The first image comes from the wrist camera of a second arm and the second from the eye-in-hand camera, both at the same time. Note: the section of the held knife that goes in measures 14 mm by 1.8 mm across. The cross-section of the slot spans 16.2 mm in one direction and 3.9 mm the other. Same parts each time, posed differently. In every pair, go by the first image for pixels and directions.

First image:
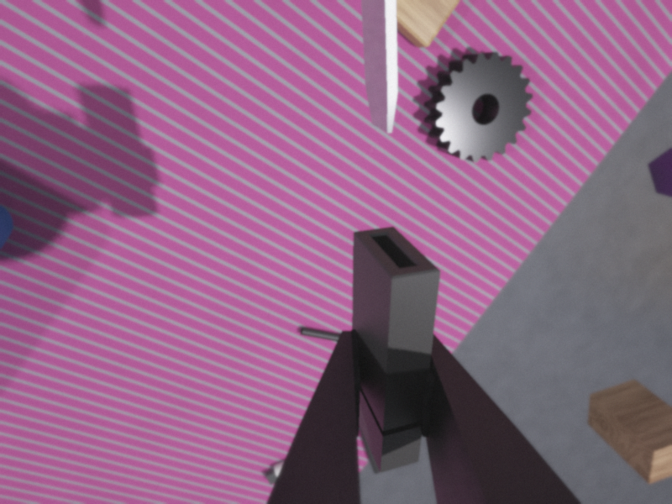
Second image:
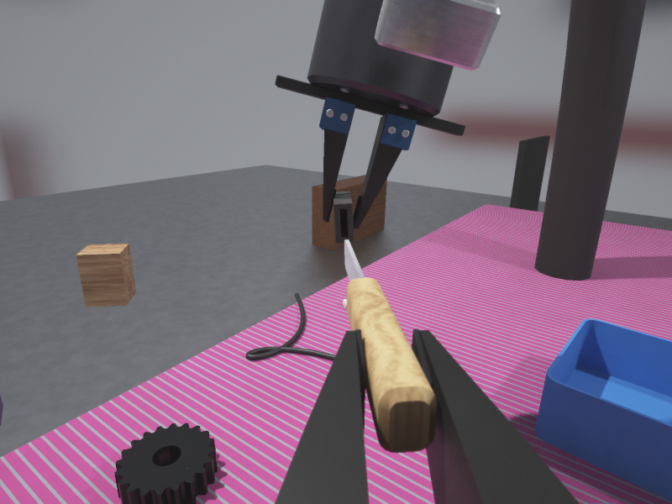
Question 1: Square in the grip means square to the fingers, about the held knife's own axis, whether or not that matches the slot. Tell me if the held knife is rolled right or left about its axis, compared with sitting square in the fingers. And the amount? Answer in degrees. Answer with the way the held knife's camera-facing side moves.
0°
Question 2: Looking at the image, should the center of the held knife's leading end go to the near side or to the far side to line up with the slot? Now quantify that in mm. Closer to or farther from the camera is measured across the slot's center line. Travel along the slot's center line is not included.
near side, 8.2 mm
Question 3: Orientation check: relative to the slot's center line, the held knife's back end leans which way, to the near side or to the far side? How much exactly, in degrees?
near side, 1°
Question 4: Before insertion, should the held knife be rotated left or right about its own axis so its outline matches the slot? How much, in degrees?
right, 3°
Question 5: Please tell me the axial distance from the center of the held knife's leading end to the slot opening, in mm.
24.1 mm

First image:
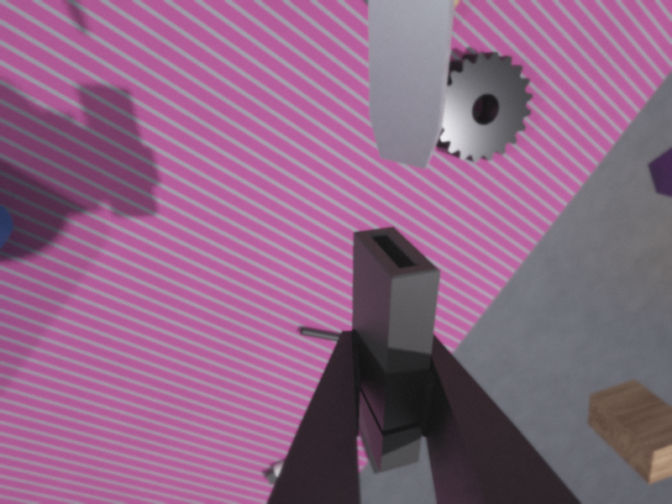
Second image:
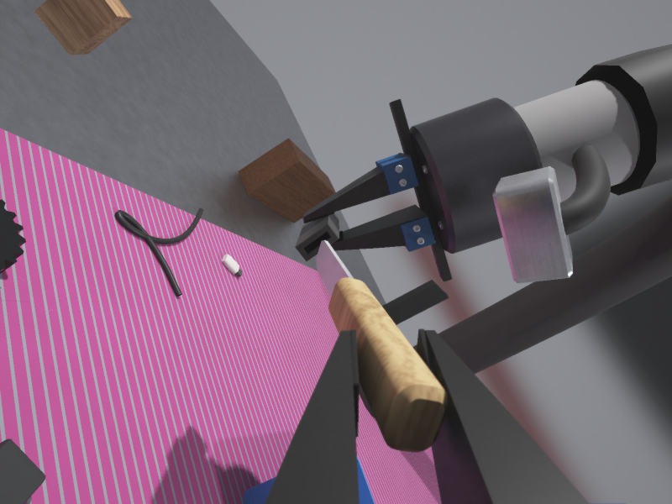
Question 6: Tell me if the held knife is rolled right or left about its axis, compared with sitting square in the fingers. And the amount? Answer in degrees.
left, 17°
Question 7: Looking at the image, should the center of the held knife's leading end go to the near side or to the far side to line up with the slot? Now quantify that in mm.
far side, 2.5 mm
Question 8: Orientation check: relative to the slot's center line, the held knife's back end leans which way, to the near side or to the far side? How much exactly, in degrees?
near side, 11°
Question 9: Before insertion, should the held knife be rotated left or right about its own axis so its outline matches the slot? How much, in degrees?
left, 37°
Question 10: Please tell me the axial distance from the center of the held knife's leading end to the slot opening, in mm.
19.8 mm

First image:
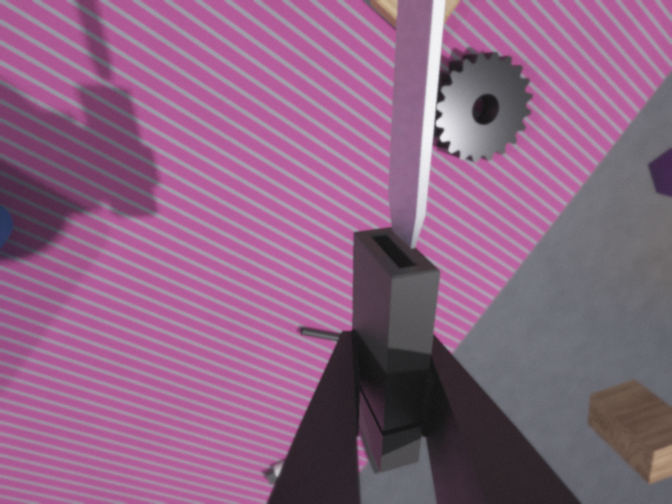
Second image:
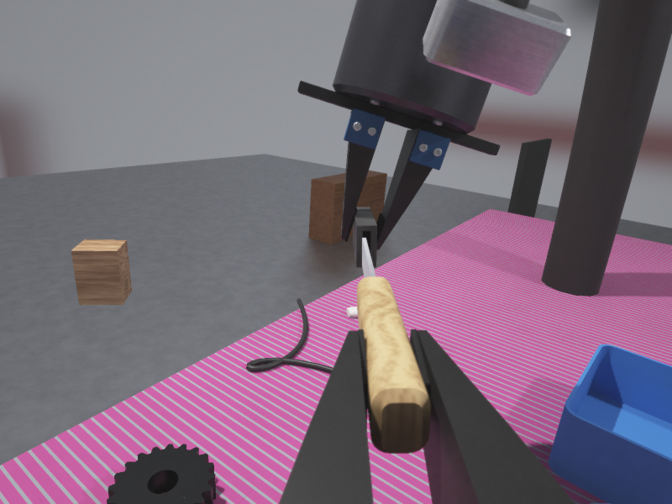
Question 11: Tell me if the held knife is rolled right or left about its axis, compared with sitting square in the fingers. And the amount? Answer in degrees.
0°
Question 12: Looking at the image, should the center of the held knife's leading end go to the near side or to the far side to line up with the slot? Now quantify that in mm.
near side, 0.6 mm
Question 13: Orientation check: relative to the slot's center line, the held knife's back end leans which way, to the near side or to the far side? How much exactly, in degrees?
0°
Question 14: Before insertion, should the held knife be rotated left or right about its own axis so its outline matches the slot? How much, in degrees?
0°
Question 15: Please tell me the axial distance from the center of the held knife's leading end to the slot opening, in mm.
2.2 mm
